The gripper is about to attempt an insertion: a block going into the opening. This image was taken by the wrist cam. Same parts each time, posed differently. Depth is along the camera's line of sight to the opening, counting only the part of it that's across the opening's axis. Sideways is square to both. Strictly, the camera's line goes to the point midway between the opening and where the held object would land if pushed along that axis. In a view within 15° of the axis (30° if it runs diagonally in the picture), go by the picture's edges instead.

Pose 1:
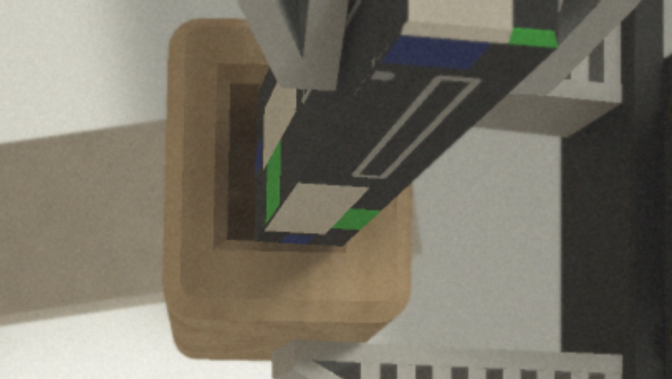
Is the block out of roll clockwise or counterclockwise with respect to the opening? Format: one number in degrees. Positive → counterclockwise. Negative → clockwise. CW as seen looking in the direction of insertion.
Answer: -0.3
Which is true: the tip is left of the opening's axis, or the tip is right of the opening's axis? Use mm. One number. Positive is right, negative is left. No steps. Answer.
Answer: +2.7
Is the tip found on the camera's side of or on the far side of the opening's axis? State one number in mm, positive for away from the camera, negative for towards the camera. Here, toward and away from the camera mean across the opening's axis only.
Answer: -1.7
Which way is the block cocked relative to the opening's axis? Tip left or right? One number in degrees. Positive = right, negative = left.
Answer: -6.5
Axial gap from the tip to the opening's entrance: 1.4 mm

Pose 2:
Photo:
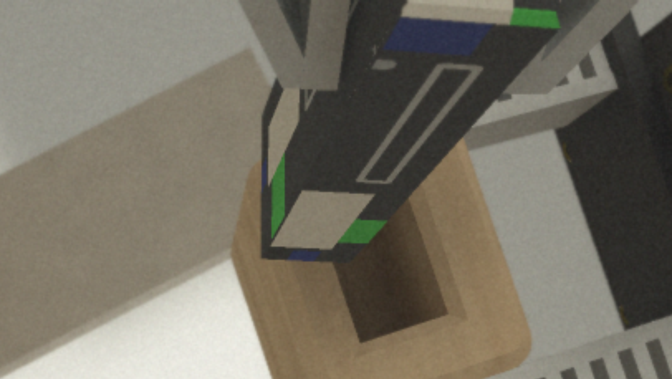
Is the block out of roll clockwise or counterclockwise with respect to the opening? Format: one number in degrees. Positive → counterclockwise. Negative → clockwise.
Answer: -19.6
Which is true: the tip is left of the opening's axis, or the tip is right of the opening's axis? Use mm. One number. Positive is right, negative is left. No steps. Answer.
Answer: -12.8
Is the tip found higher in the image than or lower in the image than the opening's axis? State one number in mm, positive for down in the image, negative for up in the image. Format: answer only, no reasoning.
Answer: -5.3
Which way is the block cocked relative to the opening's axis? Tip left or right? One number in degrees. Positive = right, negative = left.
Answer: -4.3
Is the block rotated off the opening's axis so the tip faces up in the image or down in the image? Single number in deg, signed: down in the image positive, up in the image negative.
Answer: +3.5
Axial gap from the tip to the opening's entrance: 12.6 mm

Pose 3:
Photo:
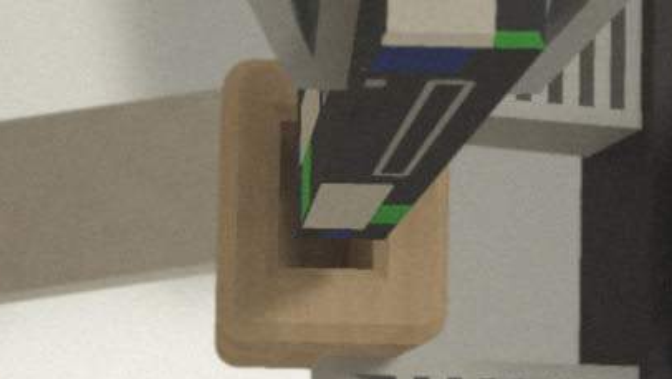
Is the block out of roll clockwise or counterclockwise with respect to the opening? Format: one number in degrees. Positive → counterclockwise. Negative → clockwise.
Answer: 0.0
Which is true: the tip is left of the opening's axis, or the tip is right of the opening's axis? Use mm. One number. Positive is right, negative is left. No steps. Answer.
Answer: 0.0
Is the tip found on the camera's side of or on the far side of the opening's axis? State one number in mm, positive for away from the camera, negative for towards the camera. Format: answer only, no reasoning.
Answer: 0.0
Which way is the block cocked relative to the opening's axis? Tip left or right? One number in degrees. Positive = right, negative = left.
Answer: 0.0
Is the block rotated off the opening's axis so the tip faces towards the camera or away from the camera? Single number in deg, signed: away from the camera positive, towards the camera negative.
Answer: 0.0
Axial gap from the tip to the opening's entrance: 10.9 mm

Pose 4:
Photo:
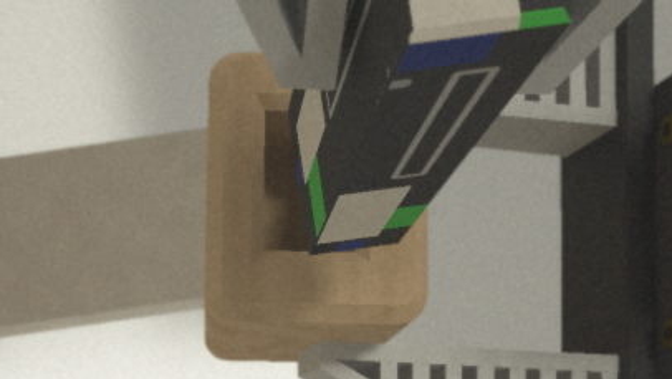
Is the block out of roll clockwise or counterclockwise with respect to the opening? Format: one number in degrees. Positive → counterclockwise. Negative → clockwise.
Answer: +9.1
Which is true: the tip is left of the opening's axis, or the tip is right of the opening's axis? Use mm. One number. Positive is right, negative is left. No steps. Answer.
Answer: +3.9
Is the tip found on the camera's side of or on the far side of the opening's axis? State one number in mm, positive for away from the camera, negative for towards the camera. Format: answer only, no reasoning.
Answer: -4.3
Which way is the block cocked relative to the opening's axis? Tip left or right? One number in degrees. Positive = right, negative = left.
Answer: 0.0
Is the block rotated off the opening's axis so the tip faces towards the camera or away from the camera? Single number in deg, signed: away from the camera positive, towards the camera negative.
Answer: 0.0
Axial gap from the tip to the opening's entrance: 14.8 mm

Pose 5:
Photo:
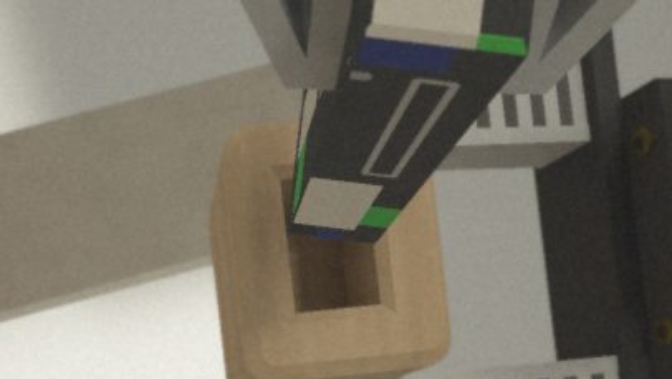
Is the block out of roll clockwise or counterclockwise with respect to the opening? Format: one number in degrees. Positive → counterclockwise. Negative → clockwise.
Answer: -13.3
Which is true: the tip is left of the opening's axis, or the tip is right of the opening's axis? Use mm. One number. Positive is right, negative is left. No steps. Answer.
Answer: -3.7
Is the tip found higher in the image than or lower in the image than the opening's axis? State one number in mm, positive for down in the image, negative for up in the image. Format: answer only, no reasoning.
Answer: -3.6
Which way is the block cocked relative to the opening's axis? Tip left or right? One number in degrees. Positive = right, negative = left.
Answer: +3.0
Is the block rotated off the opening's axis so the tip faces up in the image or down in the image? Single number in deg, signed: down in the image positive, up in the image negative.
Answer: -0.3
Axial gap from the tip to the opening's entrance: 23.3 mm

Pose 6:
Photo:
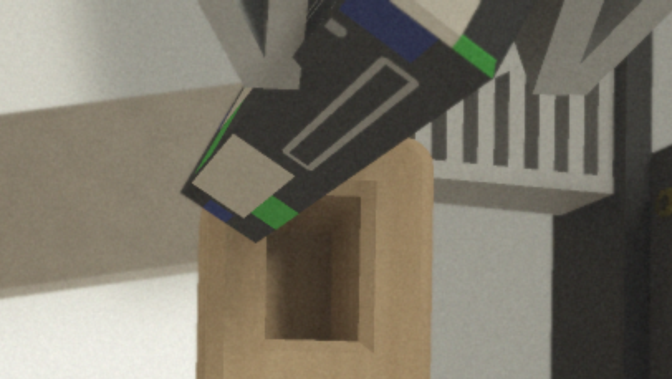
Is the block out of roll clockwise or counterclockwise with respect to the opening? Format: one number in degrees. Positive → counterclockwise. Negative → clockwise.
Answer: -29.1
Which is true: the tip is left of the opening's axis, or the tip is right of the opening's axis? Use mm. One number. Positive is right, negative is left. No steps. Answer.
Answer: -13.8
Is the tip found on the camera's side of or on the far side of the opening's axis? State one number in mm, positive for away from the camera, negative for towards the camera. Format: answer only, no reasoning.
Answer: +4.8
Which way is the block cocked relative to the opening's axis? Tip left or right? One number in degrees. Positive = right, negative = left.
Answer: -10.4
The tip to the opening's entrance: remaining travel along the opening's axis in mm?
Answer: Can't tell exactly from nearly end-on: roughly 1 to 15 mm. A look from the side would settle it.

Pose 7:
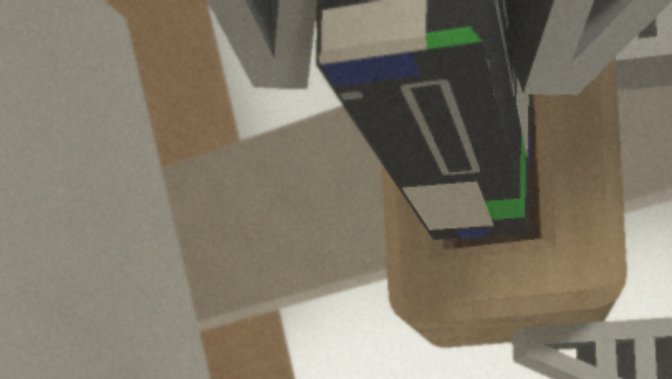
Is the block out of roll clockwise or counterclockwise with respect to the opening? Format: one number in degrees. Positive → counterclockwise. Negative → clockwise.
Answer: -3.8
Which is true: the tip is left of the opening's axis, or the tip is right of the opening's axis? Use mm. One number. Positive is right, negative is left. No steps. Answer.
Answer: +0.2
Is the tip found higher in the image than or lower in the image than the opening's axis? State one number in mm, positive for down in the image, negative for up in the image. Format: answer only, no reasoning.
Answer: +3.7
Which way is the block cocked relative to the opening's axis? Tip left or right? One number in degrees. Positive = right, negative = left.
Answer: +2.5
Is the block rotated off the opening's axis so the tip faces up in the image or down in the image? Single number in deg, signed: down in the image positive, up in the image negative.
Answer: +1.8
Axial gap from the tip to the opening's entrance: 15.9 mm

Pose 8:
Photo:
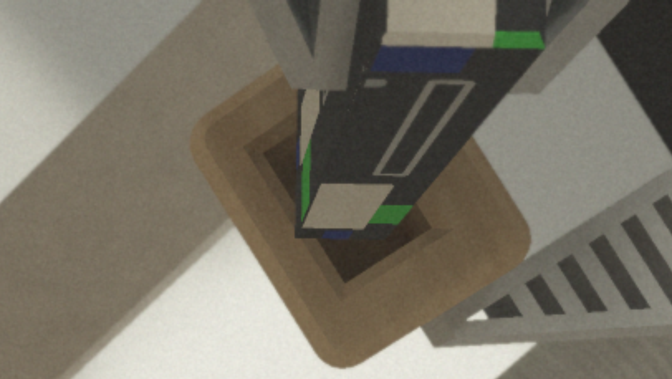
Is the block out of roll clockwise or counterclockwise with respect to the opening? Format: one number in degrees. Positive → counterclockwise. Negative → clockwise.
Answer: -33.2
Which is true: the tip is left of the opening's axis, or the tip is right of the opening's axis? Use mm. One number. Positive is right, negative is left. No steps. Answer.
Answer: -0.9
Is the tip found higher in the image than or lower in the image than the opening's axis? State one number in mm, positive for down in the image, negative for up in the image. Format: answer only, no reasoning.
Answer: -1.8
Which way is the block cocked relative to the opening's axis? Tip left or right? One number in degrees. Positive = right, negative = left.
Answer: -8.1
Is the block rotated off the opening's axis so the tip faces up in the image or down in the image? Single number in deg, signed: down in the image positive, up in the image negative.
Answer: +5.5
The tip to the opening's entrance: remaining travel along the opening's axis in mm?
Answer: Can't tell exactly from nearly end-on: roughly 0 to 6 mm. A look from the side would settle it.
